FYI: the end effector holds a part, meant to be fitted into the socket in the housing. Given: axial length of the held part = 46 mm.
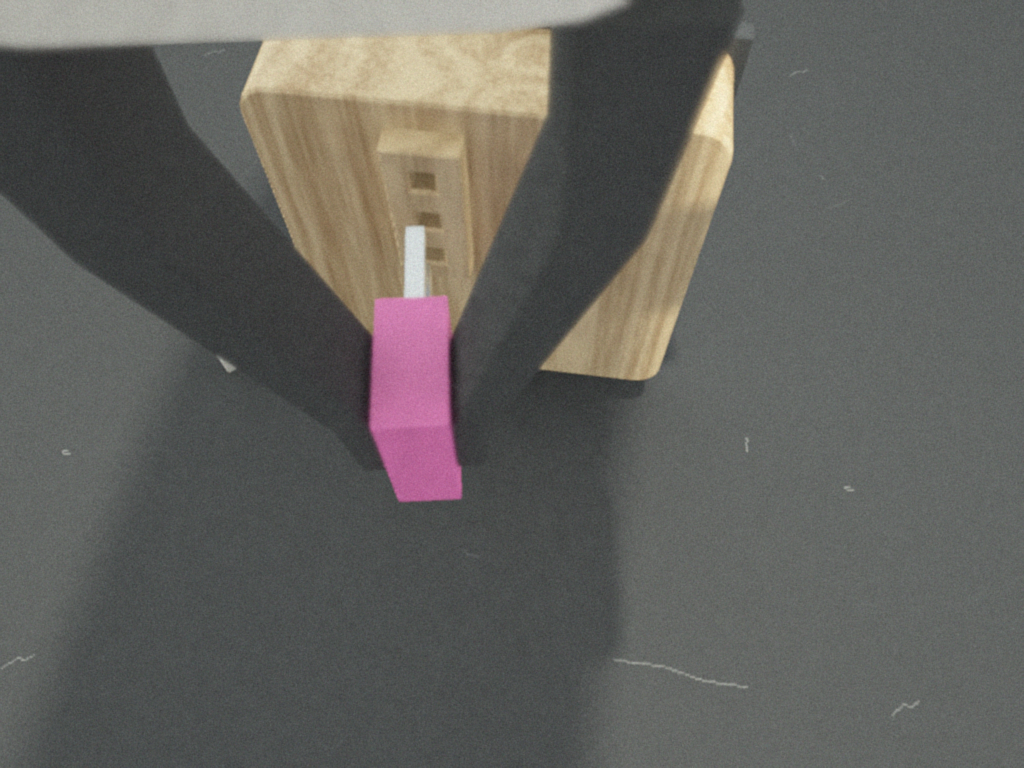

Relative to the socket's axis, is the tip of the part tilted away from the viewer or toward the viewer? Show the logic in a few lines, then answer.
If it were straight, the part would be seen about 56° from end-on
It's seen about 54° from end-on
Its tail end leans 56 - 54 = 2° toward the viewer, so its tip points away from the viewer
Answer: Away
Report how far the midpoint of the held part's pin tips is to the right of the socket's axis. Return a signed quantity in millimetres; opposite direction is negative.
1.0
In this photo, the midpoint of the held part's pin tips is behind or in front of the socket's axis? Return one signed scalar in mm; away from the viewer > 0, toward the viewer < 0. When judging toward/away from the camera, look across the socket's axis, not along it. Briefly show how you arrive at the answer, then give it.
Tip at [422, 268], socket at [427, 222]
Gap along the axis ≈ 8.7 mm
Pushed straight in, it lands at [429, 235]
Its miss has a component of 12.6 px away from the viewer
Scale that way ≈ 2.82 px/mm
Offset = 12.6 / 2.82 = 4.5 mm
Answer: 4.5
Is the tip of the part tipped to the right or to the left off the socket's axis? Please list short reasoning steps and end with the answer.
Tip at [422, 268]
30 mm back along its center line: [421, 393]
If it were straight, that would be at [393, 392]
The difference has a component of 27.1 px to the right
At about 5.16 px/mm, that's 27.1 / 5.16 = 5.3 mm
Its tail end leans asin(5.3 / 30) = 10° that way, so its tip points to the left
Answer: Left
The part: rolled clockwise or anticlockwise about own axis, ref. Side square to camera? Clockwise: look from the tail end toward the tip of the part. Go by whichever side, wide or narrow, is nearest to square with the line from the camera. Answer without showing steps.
Anticlockwise
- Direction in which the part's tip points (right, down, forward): [-0.05, -0.88, 0.46]
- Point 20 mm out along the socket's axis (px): [409, 300]
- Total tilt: 10°
